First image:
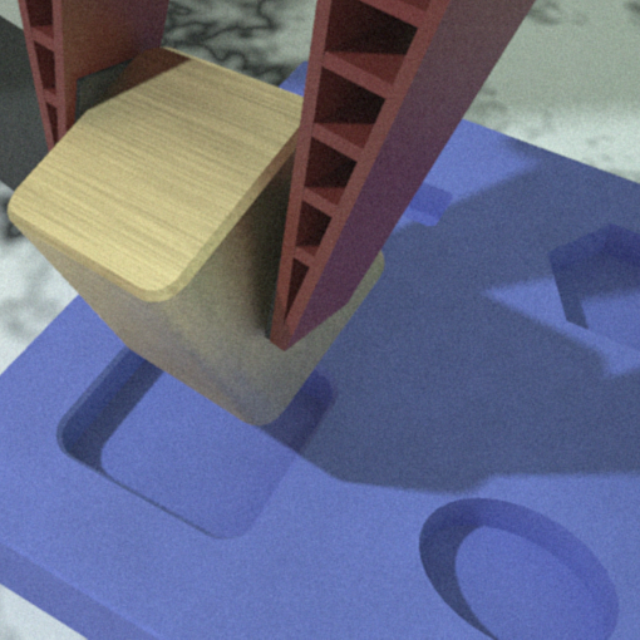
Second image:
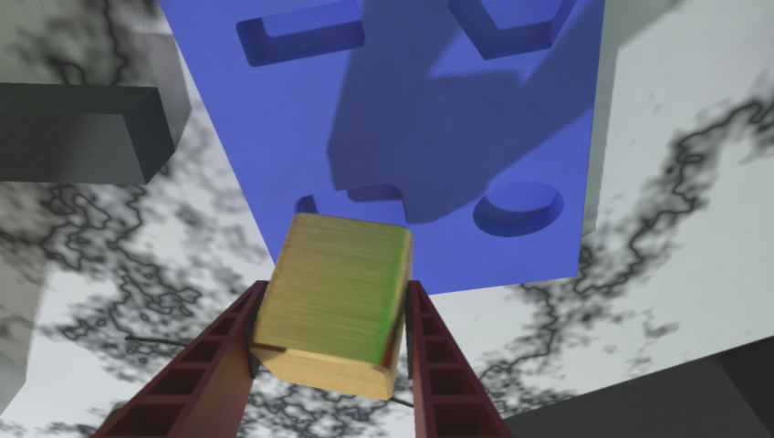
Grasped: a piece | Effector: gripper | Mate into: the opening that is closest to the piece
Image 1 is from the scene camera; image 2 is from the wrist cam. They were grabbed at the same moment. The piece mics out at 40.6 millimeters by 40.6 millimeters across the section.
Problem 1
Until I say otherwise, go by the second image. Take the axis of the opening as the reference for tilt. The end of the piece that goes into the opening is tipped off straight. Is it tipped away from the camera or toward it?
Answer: toward
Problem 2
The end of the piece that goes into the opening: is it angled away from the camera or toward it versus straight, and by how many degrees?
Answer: Toward the camera, 22°
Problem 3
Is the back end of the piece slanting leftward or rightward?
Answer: It slants leftward.
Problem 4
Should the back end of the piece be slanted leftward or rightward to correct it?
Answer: It should be slanted rightward.
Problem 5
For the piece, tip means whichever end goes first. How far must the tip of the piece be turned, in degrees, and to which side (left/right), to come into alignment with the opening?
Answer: 8 degrees, left
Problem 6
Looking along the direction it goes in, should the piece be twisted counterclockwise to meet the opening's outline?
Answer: Yes.
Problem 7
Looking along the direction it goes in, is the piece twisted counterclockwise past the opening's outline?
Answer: No.
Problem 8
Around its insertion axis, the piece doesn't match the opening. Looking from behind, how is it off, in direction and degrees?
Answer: Clockwise by 10°
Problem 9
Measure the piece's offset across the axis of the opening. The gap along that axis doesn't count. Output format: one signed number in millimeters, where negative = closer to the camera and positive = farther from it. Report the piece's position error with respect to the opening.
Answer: -12.3
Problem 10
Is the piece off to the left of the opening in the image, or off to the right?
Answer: It's off to the right.
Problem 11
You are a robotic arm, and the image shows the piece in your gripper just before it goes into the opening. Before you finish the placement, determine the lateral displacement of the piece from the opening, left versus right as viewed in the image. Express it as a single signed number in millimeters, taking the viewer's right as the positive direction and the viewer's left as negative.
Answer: +0.8 mm
